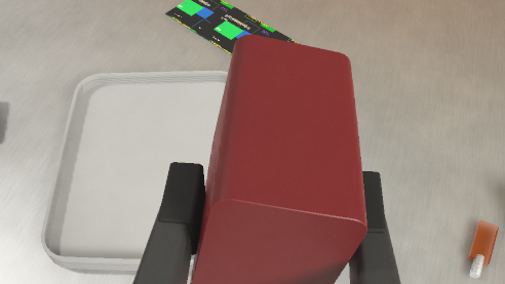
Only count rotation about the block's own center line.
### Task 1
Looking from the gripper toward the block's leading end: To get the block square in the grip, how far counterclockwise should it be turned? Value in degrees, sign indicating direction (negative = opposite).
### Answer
11

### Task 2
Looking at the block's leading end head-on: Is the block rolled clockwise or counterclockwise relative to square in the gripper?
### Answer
counterclockwise

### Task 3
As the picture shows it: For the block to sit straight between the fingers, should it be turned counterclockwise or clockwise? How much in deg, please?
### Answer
counterclockwise, 11°

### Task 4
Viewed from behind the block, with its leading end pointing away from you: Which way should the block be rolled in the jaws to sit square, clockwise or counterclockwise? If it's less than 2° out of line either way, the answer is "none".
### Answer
counterclockwise
